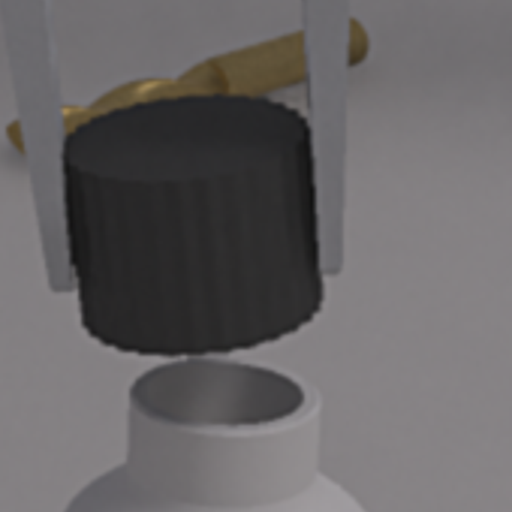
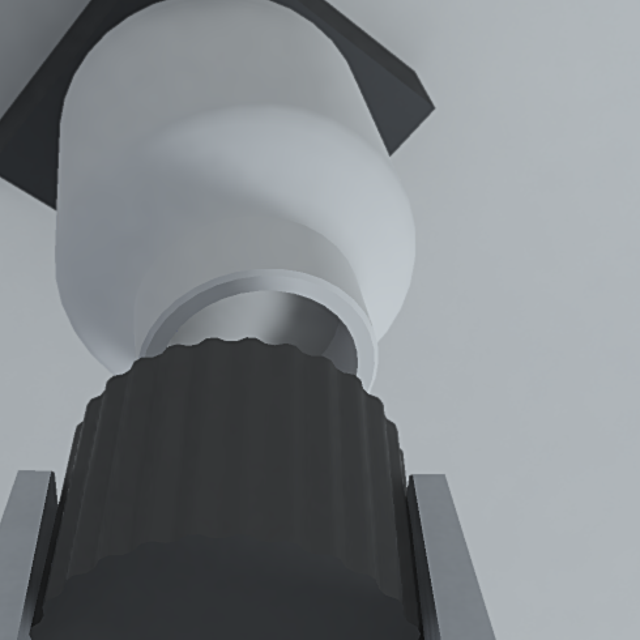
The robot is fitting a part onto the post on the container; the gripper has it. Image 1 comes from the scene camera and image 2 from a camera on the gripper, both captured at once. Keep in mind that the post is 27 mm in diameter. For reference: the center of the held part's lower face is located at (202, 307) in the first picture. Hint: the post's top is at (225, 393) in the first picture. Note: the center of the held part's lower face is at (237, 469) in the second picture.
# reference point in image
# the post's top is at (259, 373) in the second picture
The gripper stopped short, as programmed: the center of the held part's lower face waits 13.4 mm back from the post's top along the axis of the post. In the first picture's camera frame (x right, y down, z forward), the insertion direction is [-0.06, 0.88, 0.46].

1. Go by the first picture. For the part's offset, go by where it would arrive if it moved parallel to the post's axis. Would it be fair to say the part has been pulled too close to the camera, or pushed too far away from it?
pulled
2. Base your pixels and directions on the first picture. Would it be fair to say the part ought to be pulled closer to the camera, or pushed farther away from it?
pushed
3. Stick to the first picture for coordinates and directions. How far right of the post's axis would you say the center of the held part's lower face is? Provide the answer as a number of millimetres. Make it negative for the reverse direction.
-3.7
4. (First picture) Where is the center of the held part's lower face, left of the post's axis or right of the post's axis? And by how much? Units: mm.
Left, 3.7 mm
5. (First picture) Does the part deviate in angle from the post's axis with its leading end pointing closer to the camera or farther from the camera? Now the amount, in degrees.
Farther, 0.9°
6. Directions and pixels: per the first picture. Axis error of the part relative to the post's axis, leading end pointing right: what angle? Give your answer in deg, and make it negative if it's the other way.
8.1
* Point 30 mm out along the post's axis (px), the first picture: (235, 190)
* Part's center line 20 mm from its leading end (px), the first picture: (188, 171)
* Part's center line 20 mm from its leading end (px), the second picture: (229, 627)
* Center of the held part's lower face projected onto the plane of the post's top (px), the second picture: (225, 386)
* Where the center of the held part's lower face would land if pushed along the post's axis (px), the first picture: (198, 396)
